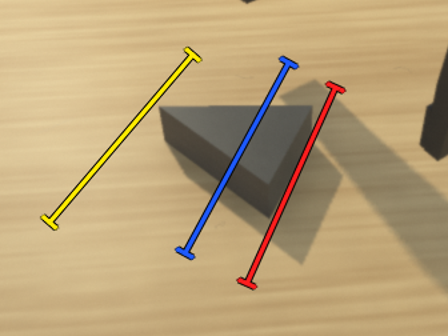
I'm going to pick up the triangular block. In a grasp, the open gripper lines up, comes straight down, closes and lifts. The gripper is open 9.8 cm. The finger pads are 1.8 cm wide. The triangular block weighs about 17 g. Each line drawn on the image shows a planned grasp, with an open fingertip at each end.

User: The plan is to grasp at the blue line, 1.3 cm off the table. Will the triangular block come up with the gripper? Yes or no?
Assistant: Yes
